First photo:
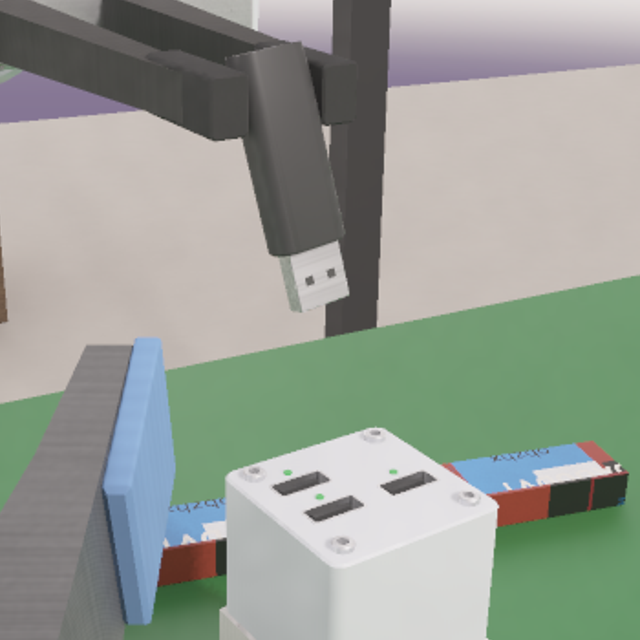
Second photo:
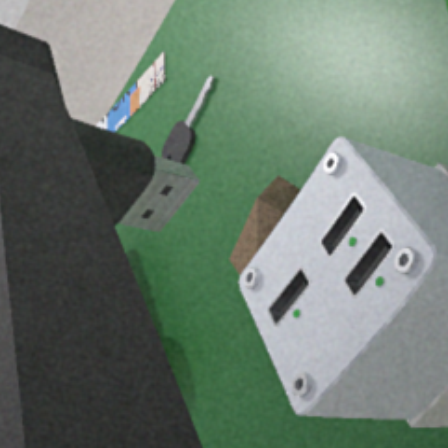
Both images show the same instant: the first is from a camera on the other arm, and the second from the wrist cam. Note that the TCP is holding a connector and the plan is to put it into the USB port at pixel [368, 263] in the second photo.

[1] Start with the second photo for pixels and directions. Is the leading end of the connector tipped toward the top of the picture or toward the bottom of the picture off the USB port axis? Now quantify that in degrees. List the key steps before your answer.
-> Leading end at [174, 199]
10 mm back along its center line: [132, 188]
If it were straight, that would be at [124, 184]
The difference has a component of 2.0 px toward the bottom of the picture
At about 6.05 px/mm, that's 2.0 / 6.05 = 0.3 mm
Its rear end leans asin(0.3 / 10) = 2° that way, so its leading end points toward the top of the picture
Answer: Up, 2 degrees

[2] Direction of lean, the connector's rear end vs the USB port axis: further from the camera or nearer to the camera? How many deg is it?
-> Nearer, 16 degrees

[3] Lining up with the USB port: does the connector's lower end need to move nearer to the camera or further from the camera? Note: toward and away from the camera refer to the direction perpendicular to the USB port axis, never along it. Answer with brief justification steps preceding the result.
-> The second photo: leading end at [174, 199], USB port at [368, 263]
The first photo: leading end at [320, 303], USB port at [301, 483]
Let g be the gap along the axis, d the offset away from the second photo's camera, and s the offset downward in the second photo
s ≈ -2.8 mm
In the second photo it looks 35.1 mm out along the axis: 0.71 g + 0.71 d + 0.01 s = 35.1
In the first photo it looks 36.3 mm out along the axis: 0.86 g - 0.22 d + 0.45 s = 36.3
Solving: g = 44.9 mm, d = 4.6 mm
Answer: Nearer

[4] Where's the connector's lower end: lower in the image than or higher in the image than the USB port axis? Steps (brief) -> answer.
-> Leading end at [174, 199], USB port at [368, 263]
Gap along the axis ≈ 44.7 mm
Pushed straight in, it lands at [356, 246]
Its miss has a component of 14.2 px toward the top of the picture
Scale that way ≈ 5.11 px/mm
Offset = 14.2 / 5.11 = 2.8 mm
Answer: Higher

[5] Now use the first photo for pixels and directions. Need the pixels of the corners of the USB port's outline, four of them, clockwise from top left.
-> [270, 486], [318, 470], [331, 480], [283, 496]

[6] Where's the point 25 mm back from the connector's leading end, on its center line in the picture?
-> [293, 182]

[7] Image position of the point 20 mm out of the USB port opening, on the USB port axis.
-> [302, 402]

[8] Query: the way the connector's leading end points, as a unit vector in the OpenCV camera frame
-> [0.21, 0.94, 0.26]

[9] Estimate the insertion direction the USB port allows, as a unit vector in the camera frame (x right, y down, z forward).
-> [-0.03, 0.91, 0.40]

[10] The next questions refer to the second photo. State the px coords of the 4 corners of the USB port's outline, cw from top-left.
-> [381, 230], [393, 246], [354, 296], [344, 279]

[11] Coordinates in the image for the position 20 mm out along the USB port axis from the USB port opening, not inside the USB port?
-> [294, 247]

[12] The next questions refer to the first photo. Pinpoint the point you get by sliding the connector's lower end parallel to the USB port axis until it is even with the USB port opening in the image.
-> [316, 494]

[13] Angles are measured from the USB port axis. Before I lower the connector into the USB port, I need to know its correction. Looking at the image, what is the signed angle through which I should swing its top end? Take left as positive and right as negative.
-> -14°
